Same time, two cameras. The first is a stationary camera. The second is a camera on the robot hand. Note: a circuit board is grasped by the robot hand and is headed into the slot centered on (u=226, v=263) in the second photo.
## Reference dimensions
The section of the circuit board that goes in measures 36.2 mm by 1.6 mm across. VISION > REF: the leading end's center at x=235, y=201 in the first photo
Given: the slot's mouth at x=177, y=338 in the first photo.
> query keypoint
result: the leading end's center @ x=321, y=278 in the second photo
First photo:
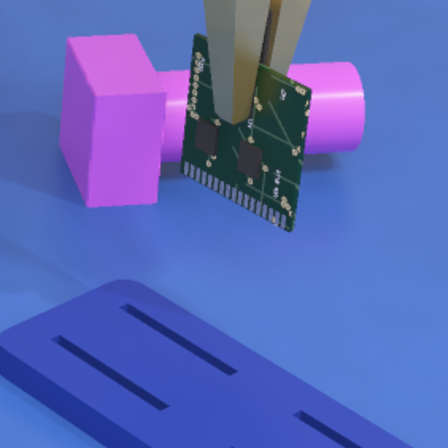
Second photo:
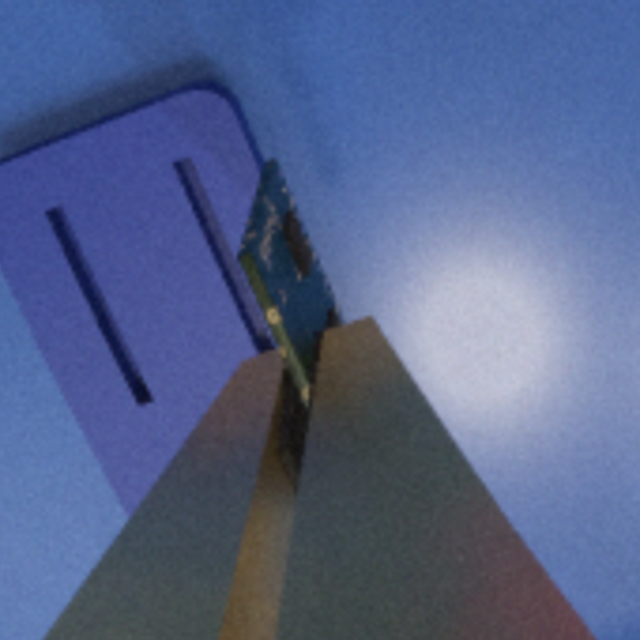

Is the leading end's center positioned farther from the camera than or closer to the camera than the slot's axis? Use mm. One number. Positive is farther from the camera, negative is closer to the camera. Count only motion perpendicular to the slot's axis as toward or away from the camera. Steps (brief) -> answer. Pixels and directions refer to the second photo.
The second photo: leading end at x=321, y=278, slot at x=226, y=263
The first photo: leading end at x=235, y=201, slot at x=177, y=338
Let g be the gap along the axis, d the offset away from the second photo's camera, and s the offset to the right in the second photo
s ≈ 14.2 mm
In the second photo it looks -1.8 mm out along the axis: 0.35 g + 0.93 d - 0.1 s = -1.8
In the first photo it looks 34.9 mm out along the axis: 0.83 g - 0.53 d + 0.15 s = 34.9
Solving: g = 31.6 mm, d = -12.3 mm
Answer: -12.3
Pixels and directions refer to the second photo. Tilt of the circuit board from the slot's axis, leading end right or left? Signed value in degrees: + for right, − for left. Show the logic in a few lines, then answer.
Leading end at x=321, y=278
10 mm back along its center line: x=319, y=306
If it were straight, that would be at x=319, y=306
The difference has a component of 0.0 px left
At about 7.81 px/mm, that's 0.0 / 7.81 = 0.0 mm
Its rear end leans asin(0.0 / 10) = 0° that way
Answer: 0
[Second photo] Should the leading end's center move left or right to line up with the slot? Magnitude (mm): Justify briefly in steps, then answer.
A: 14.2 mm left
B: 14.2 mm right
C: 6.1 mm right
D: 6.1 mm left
Leading end at x=321, y=278, slot at x=226, y=263
Gap along the axis ≈ 31.5 mm
Pushed straight in, it lands at x=326, y=211
Its miss has a component of 87.6 px right
Scale that way ≈ 6.15 px/mm
Offset = 87.6 / 6.15 = 14.2 mm
Answer: A
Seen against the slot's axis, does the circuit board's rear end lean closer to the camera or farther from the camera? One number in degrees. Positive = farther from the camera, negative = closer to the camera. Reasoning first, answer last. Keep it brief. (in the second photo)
If it were straight, the circuit board would be seen about 20° from end-on
It's seen about 20° from end-on
Its rear end leans 20 - 20 = 0°
Answer: 0
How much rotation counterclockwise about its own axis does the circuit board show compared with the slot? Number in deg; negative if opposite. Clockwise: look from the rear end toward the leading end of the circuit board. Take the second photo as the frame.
0
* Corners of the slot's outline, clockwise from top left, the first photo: x=118, y=307, x=127, y=303, x=238, y=371, x=229, y=376
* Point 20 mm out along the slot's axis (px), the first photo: x=184, y=270
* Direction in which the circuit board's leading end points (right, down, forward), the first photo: [0.00, 0.86, 0.51]
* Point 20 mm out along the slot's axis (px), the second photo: x=212, y=308
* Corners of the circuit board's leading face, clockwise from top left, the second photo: x=265, y=161, x=276, y=157, x=375, y=388, x=364, y=392
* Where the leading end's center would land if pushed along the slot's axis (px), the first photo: x=223, y=309
